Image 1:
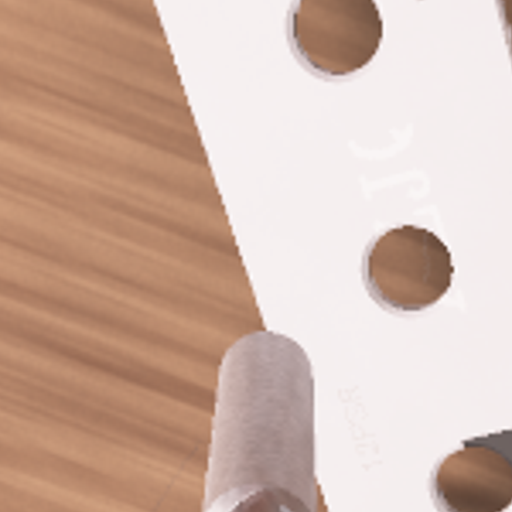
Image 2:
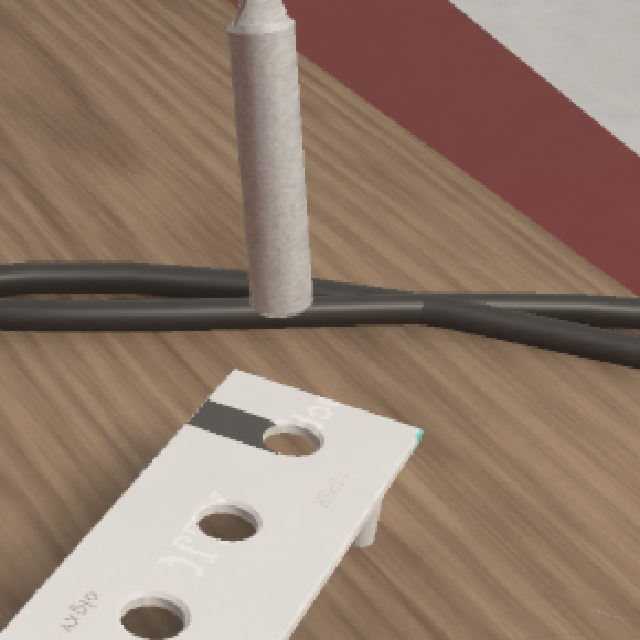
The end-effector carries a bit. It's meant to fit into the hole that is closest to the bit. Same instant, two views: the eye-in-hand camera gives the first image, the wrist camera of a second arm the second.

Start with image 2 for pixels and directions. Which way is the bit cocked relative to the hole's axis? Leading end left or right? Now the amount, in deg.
12 degrees right
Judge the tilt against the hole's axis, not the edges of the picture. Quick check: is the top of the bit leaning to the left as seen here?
Yes.
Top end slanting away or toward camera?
away
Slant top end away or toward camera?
toward
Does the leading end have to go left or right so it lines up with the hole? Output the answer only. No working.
Left
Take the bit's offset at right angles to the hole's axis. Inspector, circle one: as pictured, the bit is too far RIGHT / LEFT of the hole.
Right
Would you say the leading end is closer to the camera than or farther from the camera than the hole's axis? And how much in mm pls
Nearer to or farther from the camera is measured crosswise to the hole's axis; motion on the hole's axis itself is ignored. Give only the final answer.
5.0 mm closer
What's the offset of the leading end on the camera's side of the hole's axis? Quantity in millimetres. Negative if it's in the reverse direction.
5.0
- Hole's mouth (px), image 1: (409, 270)
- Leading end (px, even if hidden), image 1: (266, 374)
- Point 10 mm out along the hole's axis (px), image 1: (392, 299)
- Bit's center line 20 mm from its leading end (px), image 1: (262, 454)
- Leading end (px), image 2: (282, 307)
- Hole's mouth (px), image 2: (227, 519)
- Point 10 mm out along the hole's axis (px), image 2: (235, 464)
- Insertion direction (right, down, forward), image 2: [-0.07, 0.79, 0.60]
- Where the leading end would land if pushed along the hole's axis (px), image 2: (247, 543)
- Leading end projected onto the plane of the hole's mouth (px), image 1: (355, 248)
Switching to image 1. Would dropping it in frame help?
Yes
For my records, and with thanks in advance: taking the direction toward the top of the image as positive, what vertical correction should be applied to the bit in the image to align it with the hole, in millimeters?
-1.9 mm
